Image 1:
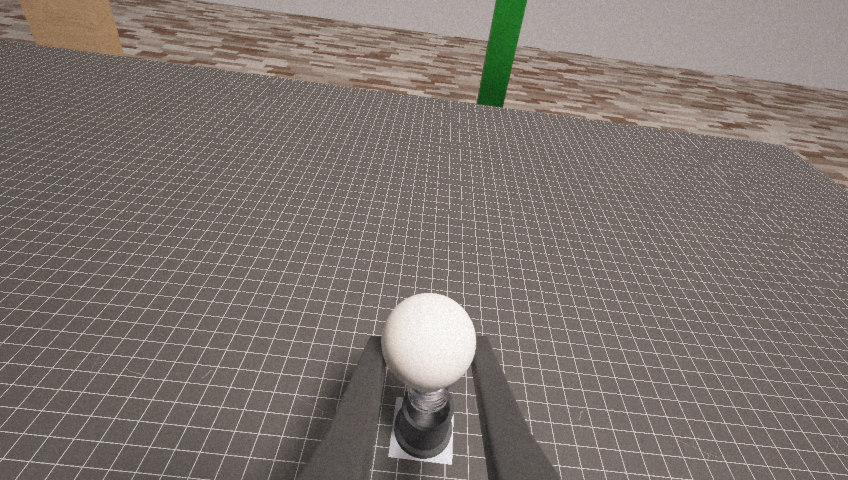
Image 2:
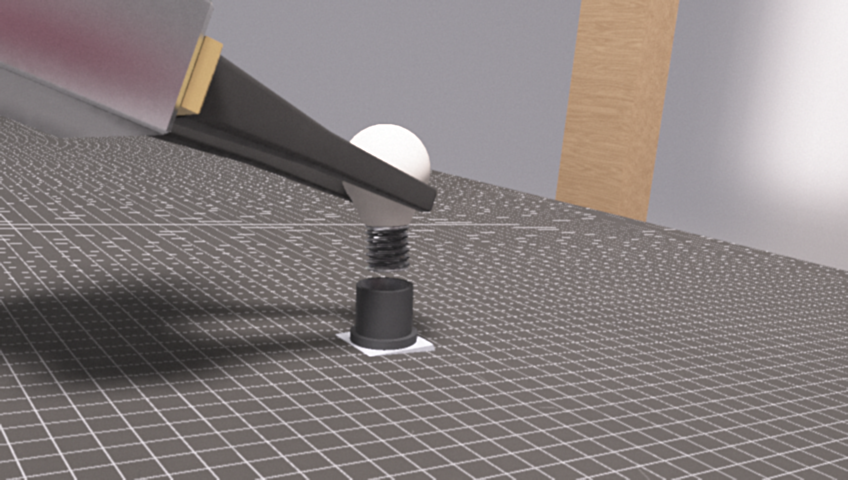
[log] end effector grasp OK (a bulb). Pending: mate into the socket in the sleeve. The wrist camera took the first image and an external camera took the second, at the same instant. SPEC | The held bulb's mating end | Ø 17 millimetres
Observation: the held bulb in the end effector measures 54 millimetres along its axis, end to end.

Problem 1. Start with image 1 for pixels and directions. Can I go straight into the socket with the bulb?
No. Swing the bulb's back end 7 degrees right, pivoting on its leading end. Shift the bulb 0.9 mm right and 1.6 mm towards the camera. Then slide it straight in.

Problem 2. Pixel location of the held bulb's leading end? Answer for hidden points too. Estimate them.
(428, 394)

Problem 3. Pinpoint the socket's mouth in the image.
(428, 405)

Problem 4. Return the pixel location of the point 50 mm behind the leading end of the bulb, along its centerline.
(428, 317)

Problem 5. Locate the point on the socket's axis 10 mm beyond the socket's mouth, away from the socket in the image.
(431, 393)

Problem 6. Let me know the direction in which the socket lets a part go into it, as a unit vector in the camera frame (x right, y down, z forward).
[-0.11, 0.74, 0.66]

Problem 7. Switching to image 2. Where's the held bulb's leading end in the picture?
(388, 269)

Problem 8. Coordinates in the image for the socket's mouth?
(384, 284)

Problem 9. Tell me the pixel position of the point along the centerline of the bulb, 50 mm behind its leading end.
(384, 134)

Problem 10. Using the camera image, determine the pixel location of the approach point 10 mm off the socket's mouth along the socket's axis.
(385, 258)

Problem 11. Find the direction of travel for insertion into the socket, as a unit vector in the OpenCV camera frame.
[-0.03, 0.98, 0.22]

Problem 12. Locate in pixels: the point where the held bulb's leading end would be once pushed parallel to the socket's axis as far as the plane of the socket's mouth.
(388, 283)

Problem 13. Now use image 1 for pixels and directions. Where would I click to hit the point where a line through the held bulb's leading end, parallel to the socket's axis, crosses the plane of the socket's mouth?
(427, 401)

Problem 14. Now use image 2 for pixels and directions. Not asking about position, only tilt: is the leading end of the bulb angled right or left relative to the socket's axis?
Right
